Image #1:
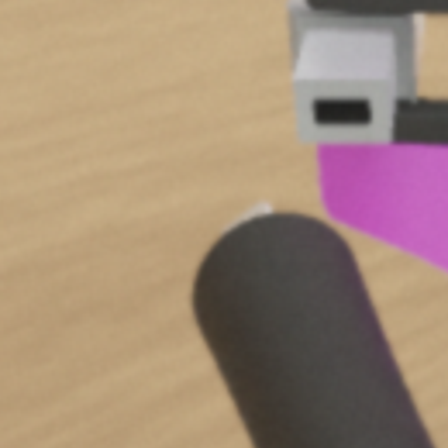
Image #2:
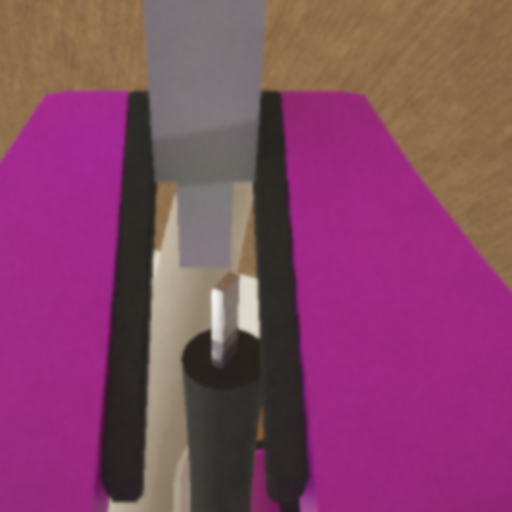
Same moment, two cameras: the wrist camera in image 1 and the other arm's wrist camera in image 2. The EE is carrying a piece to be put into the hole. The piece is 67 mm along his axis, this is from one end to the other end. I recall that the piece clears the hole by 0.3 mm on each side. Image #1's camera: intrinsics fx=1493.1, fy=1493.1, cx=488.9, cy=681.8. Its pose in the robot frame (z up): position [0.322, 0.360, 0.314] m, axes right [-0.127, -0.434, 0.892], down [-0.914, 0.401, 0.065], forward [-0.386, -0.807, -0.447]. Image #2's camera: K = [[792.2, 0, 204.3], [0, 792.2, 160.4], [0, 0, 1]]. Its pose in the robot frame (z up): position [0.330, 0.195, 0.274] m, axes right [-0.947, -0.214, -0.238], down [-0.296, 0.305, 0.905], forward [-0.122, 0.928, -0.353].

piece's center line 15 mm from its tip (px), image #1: (290, 324)
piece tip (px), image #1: (247, 224)
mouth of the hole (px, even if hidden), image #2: (204, 237)
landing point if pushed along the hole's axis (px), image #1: (269, 145)
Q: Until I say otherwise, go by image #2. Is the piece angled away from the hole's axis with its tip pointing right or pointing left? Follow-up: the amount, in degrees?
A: 0°
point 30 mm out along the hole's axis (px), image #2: (204, 402)
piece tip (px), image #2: (226, 281)
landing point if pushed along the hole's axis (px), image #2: (229, 194)
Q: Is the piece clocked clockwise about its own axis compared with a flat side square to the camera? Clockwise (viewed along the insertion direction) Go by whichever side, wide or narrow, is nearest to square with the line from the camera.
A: no
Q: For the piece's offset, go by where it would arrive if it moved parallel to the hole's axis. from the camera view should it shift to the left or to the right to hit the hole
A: to the left
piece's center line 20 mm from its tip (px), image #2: (223, 416)
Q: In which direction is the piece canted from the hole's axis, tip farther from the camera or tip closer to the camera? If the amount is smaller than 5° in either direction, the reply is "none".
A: farther
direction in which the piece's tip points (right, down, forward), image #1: [-0.28, -0.61, 0.74]
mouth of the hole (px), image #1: (342, 111)
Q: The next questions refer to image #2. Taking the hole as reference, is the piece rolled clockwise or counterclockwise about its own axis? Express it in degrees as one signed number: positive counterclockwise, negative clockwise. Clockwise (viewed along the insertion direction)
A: 30
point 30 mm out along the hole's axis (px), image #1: (305, 303)
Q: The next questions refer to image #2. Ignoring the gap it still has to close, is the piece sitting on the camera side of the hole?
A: No
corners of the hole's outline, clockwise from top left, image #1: (311, 97), (370, 97), (372, 125), (313, 125)
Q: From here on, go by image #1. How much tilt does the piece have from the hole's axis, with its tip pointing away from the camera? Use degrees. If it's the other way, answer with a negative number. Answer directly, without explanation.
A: 6
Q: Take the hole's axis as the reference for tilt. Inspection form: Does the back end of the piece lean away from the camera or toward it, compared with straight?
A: The back end leans 6° toward the camera.
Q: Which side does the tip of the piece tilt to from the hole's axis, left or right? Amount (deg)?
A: 15° left
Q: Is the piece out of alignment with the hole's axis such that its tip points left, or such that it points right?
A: left
